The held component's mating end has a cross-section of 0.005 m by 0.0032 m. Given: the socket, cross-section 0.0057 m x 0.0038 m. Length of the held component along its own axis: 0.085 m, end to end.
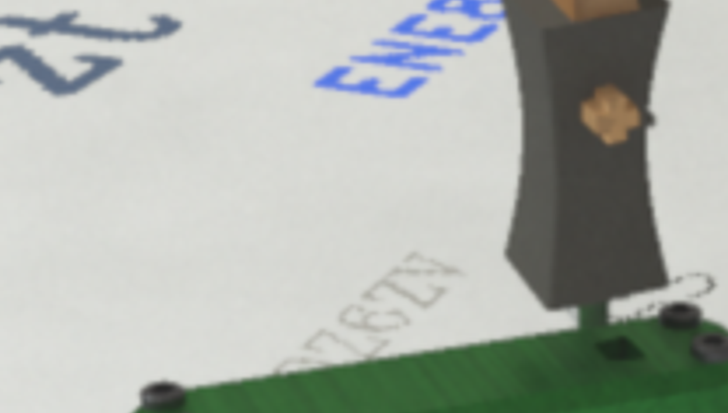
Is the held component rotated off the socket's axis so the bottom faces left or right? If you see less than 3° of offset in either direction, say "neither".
neither

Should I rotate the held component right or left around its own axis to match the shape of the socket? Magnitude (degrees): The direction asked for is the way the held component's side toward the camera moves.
Unclear from this view: probably between 9.0° left and 22.0° right. I'd look again from closer, or from another side.

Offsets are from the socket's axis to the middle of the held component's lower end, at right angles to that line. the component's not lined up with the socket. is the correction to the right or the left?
to the right

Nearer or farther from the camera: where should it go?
nearer

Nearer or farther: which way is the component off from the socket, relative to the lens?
Farther

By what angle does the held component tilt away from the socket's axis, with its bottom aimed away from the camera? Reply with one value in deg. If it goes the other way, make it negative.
5.7

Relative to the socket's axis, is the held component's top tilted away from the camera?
no

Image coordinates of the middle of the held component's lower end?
(586, 317)

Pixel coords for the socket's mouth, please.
(619, 349)

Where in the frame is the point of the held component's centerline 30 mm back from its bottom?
(582, 31)

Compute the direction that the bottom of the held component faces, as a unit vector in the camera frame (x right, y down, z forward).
[0.05, 0.83, 0.55]

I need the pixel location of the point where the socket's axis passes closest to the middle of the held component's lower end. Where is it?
(619, 336)

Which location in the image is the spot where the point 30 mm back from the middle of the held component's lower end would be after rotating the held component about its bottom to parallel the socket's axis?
(589, 18)

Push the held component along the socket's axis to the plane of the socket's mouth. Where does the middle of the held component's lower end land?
(586, 331)

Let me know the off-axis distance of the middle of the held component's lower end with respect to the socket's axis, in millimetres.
5.3 mm
